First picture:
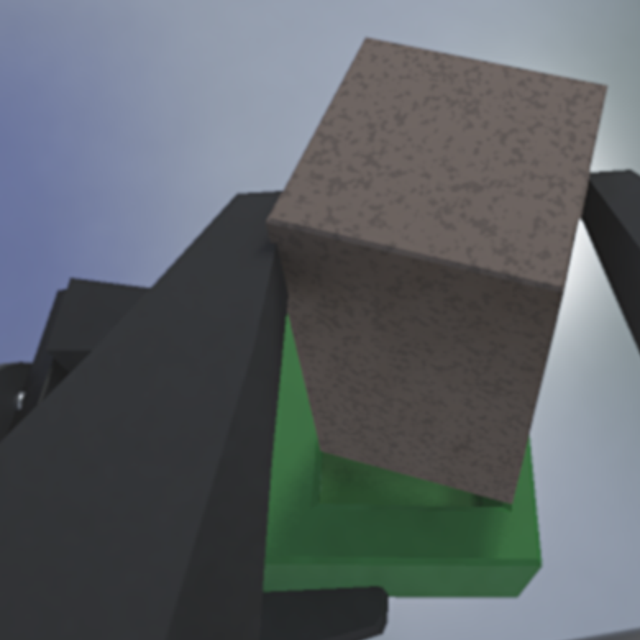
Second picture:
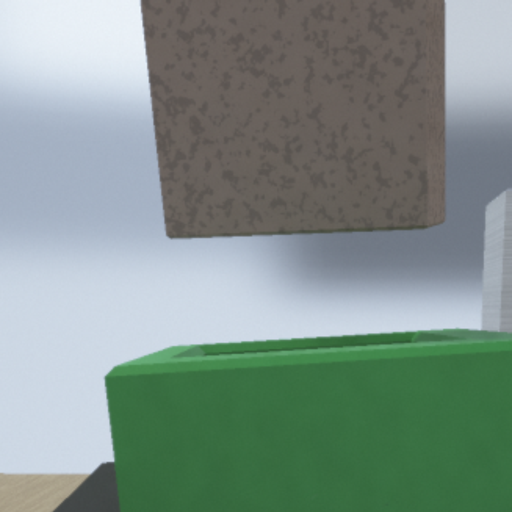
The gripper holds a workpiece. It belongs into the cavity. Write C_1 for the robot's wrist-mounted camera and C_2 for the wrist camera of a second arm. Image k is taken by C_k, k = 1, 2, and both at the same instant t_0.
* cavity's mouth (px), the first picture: (413, 415)
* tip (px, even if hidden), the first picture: (441, 389)
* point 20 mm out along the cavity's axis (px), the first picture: (425, 370)
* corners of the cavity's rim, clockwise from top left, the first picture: (332, 334), (493, 342), (504, 504), (319, 501)
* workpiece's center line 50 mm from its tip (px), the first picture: (448, 233)
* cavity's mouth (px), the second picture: (314, 342)
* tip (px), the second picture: (321, 230)
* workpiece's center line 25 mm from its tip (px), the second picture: (312, 50)
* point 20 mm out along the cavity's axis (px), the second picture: (306, 207)
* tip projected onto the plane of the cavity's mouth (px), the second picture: (328, 340)
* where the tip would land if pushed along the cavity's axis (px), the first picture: (430, 426)

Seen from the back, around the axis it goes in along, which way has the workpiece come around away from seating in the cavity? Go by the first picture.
Clockwise

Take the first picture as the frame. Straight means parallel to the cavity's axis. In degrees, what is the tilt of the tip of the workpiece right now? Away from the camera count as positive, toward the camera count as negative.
+2°

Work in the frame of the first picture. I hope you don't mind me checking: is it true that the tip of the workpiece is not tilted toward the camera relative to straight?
Yes

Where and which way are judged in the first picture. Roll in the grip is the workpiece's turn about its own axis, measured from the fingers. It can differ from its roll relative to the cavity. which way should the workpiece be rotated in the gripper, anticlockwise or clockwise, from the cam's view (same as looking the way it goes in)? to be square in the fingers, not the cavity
anticlockwise

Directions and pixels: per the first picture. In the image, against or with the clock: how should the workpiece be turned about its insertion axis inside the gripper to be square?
against the clock

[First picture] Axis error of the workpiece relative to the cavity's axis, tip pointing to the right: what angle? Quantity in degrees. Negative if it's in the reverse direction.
7

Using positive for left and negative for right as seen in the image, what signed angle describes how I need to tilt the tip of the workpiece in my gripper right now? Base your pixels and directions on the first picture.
7°

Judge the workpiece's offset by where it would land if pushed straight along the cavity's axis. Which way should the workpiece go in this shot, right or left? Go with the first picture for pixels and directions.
It should go left.

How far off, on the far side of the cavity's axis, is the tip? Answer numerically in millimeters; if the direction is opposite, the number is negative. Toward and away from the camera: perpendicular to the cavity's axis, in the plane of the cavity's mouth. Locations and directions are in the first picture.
-1.4

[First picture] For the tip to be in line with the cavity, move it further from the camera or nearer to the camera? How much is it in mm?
further, 1.4 mm

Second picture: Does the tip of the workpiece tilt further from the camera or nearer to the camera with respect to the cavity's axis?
further

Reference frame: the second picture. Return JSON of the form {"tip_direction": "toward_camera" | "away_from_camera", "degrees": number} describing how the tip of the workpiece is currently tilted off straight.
{"tip_direction": "away_from_camera", "degrees": 7}
